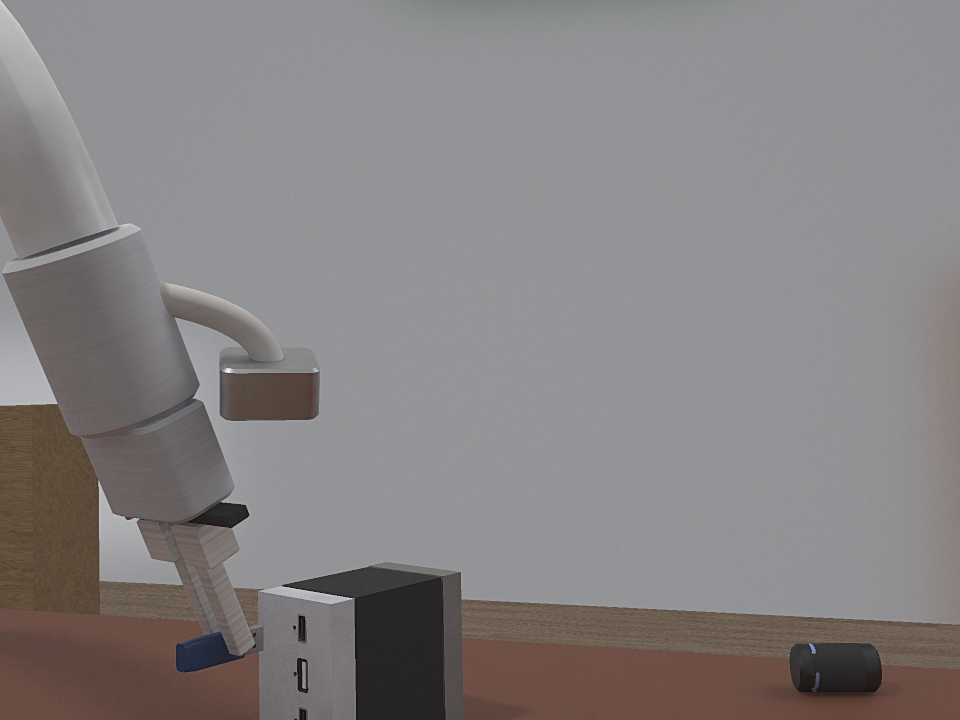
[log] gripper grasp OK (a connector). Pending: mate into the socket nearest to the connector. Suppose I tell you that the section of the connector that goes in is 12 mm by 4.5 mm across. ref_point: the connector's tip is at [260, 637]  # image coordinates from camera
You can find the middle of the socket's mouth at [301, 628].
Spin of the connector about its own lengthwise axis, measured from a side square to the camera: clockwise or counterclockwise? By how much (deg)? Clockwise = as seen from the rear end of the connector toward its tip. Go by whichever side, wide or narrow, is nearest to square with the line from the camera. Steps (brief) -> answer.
Across its tip, its midline runs from [260, 624] to [261, 649]
Square to the camera, that would run from [258, 624] to [263, 649]
So it's rolled about 17° clockwise
=> Clockwise, 17°
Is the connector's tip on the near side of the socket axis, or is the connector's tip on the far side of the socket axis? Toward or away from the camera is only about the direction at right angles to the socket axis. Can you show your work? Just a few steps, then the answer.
Tip at [260, 637], socket at [301, 628]
Gap along the axis ≈ 19.5 mm
Pushed straight in, it lands at [292, 629]
Its miss has a component of 9.8 px to the far side
Scale that way ≈ 1.31 px/mm
Offset = 9.8 / 1.31 = 7.5 mm
=> Far side
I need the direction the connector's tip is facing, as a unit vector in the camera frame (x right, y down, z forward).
[0.62, 0.01, 0.78]
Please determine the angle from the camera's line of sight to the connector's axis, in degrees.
52°
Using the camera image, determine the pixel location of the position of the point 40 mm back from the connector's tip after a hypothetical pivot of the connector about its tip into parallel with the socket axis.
[190, 655]
